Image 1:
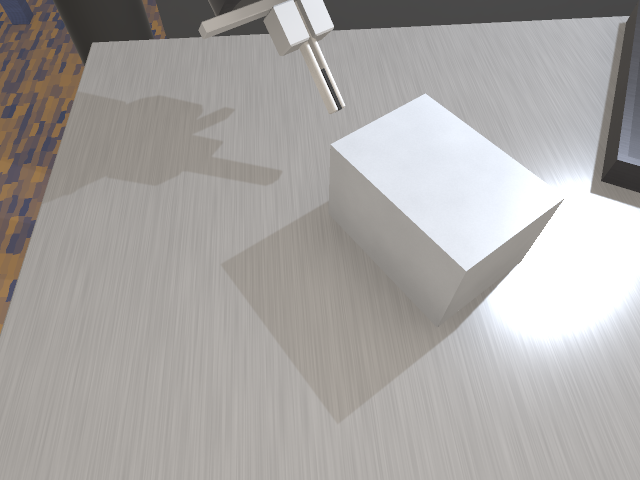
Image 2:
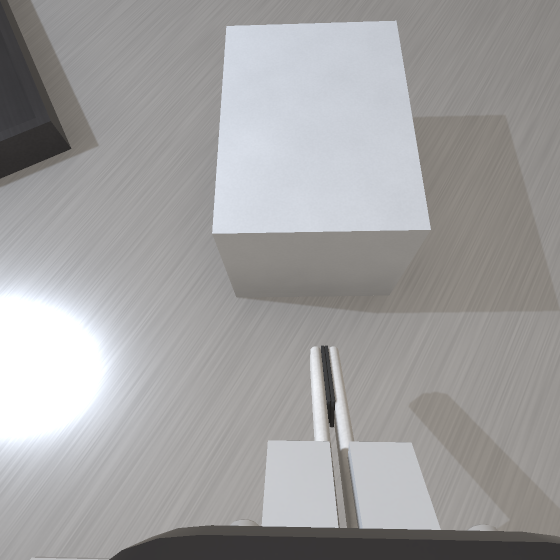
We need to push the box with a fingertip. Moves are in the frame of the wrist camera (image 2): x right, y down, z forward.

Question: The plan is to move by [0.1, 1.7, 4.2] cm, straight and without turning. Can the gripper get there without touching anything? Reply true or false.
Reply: false
